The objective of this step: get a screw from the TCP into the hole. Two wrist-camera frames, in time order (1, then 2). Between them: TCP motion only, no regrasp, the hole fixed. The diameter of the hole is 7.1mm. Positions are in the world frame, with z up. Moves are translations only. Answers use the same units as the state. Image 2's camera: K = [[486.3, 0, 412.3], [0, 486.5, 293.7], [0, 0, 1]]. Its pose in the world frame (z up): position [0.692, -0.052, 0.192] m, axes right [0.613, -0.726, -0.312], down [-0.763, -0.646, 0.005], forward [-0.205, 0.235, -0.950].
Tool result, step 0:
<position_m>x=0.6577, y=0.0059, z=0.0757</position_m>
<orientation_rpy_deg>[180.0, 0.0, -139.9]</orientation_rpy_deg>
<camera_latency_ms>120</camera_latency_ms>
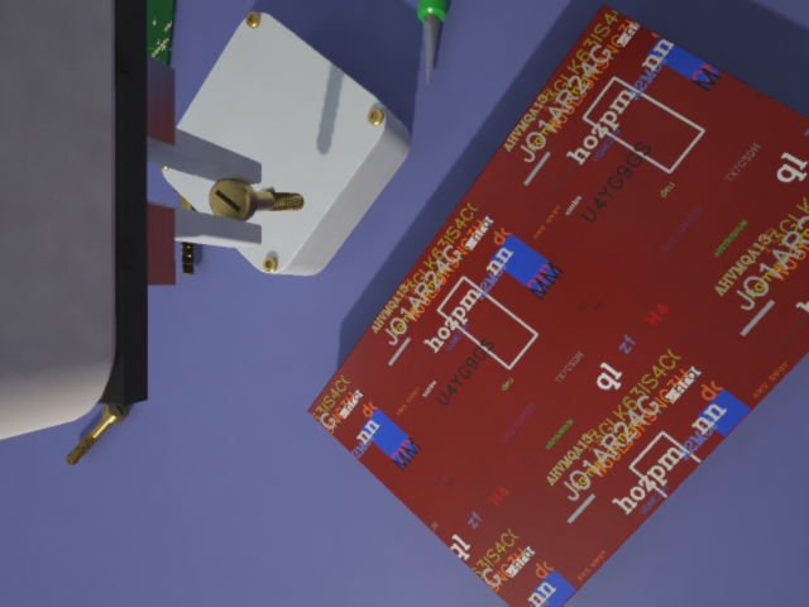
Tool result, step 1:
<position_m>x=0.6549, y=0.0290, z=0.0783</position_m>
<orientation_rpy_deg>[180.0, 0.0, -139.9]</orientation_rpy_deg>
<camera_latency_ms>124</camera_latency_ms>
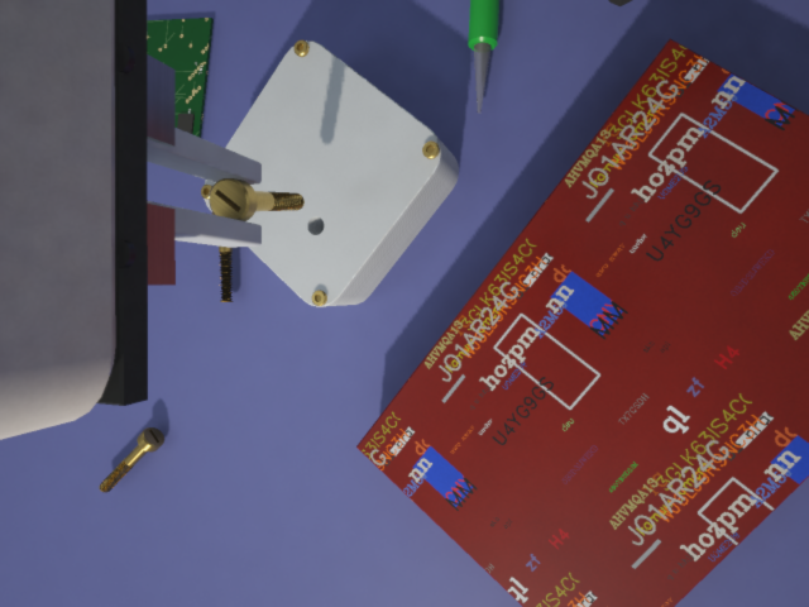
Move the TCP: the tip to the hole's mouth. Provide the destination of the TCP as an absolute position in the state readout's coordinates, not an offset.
x=0.6489, y=0.0269, z=0.0612
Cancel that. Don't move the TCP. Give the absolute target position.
x=0.6549, y=0.0290, z=0.0783
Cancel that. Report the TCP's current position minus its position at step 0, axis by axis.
x=-0.0028, y=0.0231, z=0.0026
